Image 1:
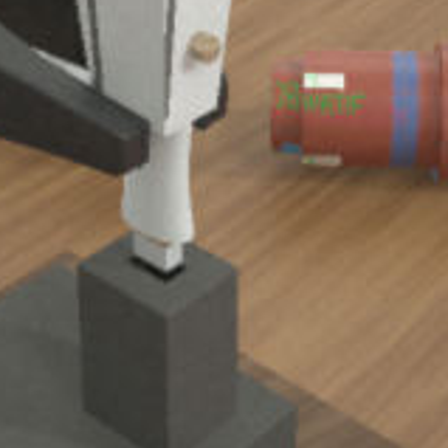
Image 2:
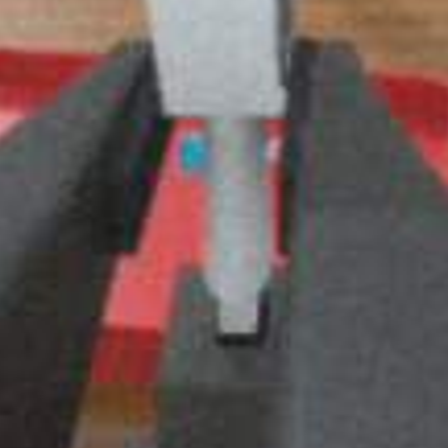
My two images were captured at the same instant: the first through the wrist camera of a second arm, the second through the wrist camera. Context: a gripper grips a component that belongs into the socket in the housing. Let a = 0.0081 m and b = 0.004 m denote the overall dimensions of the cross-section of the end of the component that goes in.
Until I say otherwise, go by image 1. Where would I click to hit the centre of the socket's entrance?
(157, 264)
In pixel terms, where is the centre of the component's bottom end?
(158, 257)
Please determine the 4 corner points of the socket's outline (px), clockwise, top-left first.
(129, 260), (149, 247), (186, 268), (166, 281)
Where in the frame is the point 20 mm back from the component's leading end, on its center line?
(156, 162)
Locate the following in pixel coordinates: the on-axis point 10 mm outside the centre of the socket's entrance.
(156, 217)
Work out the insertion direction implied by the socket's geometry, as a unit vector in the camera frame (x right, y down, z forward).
[-0.03, 0.91, 0.40]
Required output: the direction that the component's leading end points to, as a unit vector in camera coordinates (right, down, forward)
[-0.03, 0.91, 0.40]
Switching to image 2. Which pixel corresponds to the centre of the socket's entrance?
(244, 319)
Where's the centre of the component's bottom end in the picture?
(241, 312)
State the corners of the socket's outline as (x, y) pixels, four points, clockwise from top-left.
(226, 294), (268, 294), (262, 345), (218, 345)
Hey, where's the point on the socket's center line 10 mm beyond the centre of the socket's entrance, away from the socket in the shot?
(241, 248)
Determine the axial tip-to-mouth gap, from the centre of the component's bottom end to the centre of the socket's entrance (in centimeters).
0.12
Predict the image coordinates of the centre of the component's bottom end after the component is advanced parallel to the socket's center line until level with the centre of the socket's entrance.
(241, 320)
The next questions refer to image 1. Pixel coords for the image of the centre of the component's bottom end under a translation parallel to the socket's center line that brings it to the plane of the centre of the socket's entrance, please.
(158, 263)
